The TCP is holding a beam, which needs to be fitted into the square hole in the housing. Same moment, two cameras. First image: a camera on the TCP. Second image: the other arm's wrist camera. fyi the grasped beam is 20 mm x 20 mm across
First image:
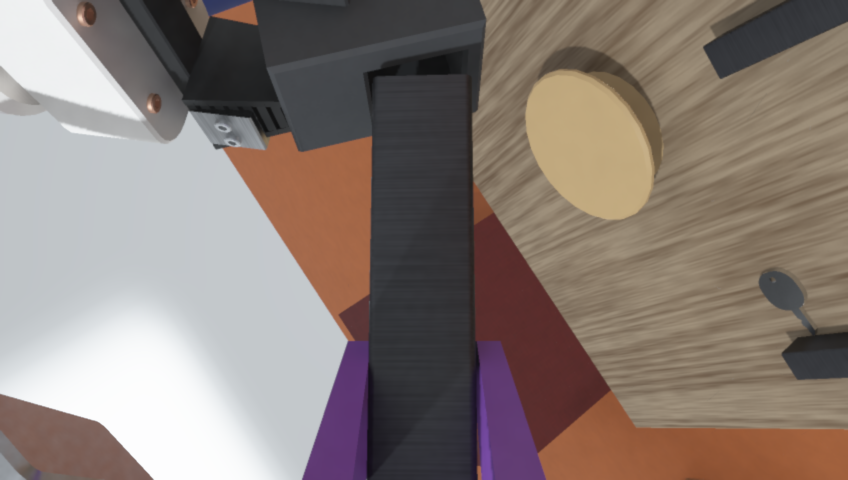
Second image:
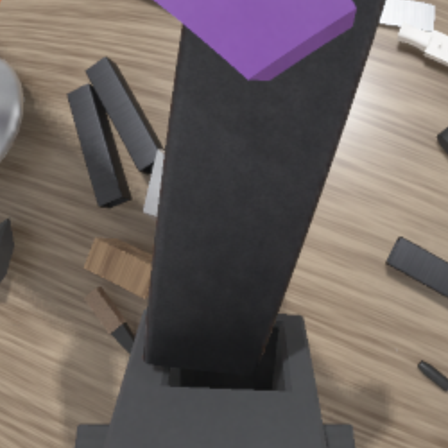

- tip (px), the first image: [424, 95]
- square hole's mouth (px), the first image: [417, 90]
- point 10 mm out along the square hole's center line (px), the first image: [428, 129]
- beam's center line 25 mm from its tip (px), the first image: [424, 209]
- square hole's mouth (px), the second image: [227, 350]
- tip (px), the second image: [201, 327]
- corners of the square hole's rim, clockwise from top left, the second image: [178, 318], [279, 323], [286, 387], [166, 382]
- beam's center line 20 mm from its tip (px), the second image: [220, 242]
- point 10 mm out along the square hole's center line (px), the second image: [229, 304]
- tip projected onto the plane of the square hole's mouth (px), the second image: [201, 347]
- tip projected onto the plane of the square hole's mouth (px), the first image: [419, 77]

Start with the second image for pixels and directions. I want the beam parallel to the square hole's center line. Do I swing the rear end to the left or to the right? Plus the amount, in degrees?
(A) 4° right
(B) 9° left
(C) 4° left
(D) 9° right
B

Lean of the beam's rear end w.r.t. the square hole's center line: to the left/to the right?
right

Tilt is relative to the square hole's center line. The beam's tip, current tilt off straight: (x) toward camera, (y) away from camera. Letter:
y

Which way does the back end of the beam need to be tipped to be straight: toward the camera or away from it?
The back end needs to be tipped away from the camera.

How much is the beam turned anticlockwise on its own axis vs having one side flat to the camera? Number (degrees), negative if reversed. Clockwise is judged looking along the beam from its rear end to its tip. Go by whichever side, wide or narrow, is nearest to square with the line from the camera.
+7

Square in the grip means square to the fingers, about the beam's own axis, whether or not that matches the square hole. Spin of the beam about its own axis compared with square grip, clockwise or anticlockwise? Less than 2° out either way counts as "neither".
anticlockwise

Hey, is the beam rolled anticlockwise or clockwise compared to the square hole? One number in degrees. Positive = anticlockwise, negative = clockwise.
+3

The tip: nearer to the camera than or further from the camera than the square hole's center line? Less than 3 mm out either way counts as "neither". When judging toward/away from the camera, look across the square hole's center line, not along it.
neither

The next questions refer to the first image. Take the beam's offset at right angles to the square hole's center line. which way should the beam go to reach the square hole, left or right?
left

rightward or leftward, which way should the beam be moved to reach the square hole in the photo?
leftward
